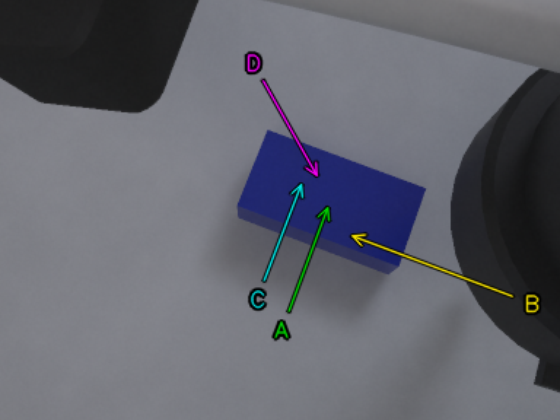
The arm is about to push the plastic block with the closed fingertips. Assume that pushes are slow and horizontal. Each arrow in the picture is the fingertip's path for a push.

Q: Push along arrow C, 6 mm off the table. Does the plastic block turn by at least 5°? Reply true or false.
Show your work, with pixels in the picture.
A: The push goes from (264, 280) to (301, 184).
In the picture, it goes mostly up.
The center of mass is at (329, 203).
The push's line passes left of the center of mass.
Pushing up, left of the center of mass, turns it clockwise.
Answer: true
